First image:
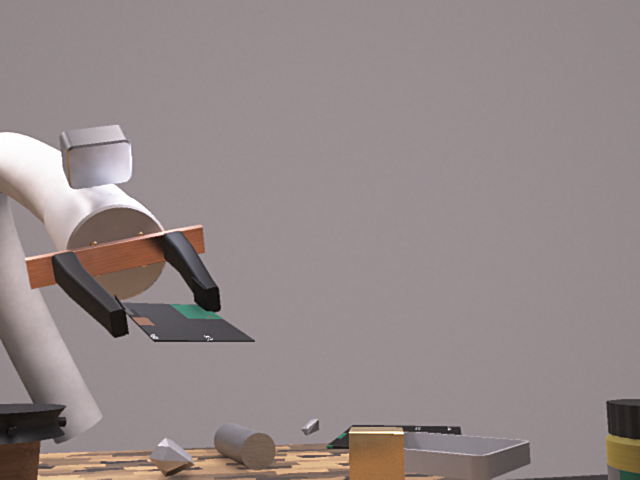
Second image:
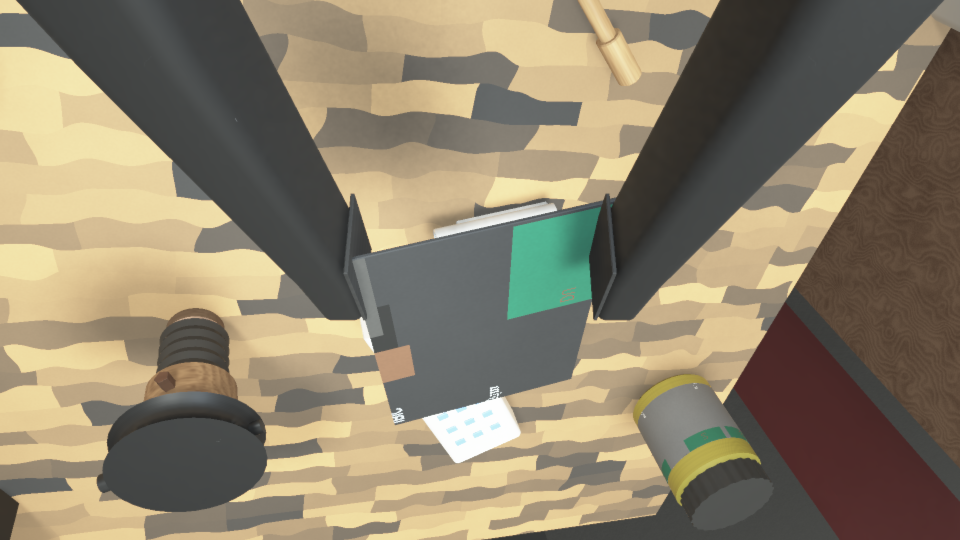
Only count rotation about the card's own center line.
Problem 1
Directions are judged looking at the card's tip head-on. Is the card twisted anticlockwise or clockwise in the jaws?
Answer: Clockwise
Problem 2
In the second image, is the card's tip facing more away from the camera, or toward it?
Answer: Away
